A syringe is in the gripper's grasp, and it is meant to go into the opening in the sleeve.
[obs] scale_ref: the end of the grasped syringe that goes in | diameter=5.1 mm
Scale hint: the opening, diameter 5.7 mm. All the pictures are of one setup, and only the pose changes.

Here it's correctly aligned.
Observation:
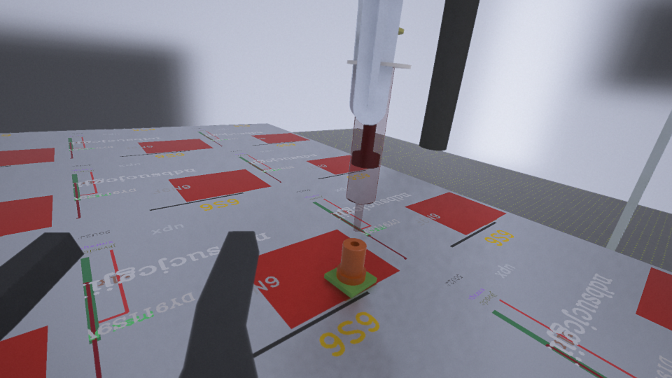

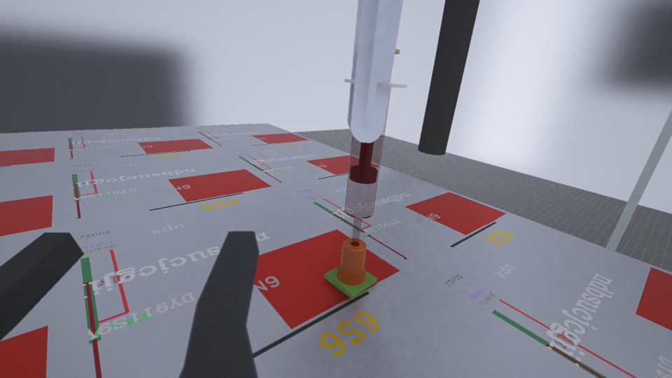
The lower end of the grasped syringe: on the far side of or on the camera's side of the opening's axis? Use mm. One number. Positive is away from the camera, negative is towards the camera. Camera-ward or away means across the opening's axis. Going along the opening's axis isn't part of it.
0
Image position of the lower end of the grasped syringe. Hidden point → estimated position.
(355, 242)
